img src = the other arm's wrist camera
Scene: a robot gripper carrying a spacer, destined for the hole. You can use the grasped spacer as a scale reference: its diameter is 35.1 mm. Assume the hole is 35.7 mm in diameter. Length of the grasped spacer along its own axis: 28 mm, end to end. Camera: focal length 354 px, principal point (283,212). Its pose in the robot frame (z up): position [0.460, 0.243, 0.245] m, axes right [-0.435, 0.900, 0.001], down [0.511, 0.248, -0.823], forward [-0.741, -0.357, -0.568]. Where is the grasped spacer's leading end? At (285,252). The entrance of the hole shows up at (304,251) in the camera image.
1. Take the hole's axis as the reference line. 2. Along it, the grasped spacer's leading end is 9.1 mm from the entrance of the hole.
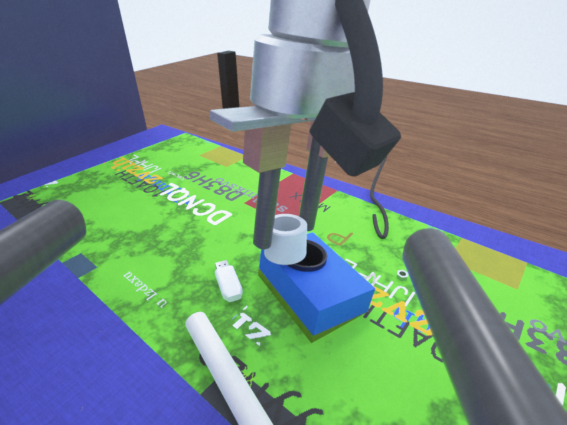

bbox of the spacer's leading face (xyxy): [264, 241, 306, 264]
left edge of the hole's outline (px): (284,248)
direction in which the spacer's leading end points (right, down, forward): [0.00, 0.89, 0.46]
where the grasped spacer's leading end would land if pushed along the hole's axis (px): (283,260)

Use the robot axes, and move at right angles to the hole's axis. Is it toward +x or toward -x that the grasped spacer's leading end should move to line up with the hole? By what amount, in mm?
-x, 22 mm

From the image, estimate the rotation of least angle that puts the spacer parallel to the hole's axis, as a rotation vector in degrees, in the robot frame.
[-7, -1, -1]

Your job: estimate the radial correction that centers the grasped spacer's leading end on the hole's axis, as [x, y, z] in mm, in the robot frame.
[-21.9, 9.5, -3.4]

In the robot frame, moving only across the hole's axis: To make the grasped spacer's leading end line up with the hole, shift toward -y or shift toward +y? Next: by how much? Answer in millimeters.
+y, 10 mm

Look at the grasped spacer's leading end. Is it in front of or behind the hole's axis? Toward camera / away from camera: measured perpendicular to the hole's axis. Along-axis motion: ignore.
in front

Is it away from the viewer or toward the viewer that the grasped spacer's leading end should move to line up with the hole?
away

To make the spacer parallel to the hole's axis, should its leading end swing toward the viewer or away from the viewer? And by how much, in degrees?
away, 2°

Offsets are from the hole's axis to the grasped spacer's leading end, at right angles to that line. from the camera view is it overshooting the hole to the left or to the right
to the left

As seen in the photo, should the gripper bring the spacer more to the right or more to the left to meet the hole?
It should bring it more to the right.

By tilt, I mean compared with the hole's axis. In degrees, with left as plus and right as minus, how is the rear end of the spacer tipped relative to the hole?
+7°

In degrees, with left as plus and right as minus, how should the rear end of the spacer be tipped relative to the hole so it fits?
-7°

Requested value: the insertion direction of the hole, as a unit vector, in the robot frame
[0.12, -0.08, -0.99]
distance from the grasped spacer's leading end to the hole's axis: 24 mm
